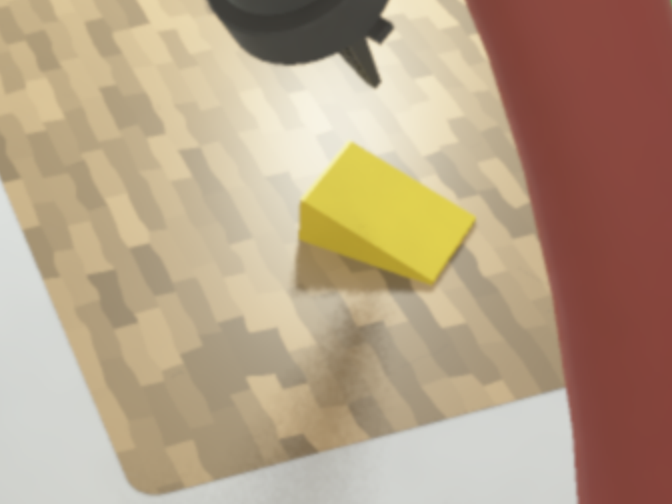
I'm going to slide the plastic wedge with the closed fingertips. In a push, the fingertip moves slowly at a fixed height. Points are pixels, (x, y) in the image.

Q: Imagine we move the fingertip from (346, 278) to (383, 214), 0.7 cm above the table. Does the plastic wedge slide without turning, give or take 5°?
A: No
